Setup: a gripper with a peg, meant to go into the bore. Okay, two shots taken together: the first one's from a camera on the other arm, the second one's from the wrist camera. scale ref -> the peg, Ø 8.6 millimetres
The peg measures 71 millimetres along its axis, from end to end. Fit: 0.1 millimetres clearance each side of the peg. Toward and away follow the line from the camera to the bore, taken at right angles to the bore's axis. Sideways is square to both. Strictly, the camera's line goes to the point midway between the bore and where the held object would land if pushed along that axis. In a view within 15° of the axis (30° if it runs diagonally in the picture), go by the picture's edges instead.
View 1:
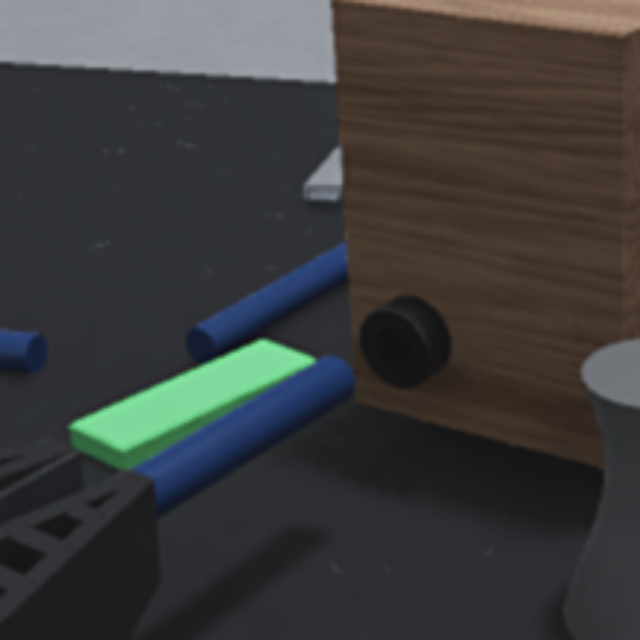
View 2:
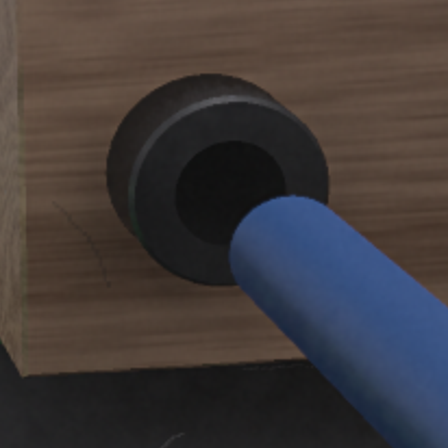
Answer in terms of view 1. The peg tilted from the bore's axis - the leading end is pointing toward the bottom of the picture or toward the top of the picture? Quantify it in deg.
1° down
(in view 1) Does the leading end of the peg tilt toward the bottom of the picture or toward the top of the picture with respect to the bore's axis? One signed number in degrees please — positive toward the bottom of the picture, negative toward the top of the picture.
1
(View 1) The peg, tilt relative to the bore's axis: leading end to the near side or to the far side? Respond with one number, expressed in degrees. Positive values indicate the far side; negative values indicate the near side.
1
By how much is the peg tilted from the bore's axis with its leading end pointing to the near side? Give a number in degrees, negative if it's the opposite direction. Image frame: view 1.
-1
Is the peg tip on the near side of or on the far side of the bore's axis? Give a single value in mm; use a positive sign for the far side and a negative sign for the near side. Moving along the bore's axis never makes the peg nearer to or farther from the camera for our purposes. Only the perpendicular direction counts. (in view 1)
0.2
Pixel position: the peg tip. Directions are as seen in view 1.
[335, 378]
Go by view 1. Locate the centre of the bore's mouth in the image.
[393, 349]
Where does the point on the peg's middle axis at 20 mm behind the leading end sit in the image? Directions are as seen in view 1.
[259, 424]
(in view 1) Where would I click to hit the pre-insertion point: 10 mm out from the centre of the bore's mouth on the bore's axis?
[360, 370]
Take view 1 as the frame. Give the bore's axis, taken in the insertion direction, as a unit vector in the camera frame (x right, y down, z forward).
[0.47, -0.31, 0.83]
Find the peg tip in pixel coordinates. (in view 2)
[288, 252]
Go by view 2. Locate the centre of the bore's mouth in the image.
[230, 193]
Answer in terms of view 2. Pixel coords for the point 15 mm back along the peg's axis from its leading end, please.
[366, 325]
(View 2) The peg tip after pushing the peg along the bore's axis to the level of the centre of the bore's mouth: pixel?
[219, 184]
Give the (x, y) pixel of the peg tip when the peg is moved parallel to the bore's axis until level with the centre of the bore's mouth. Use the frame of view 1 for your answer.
[389, 344]
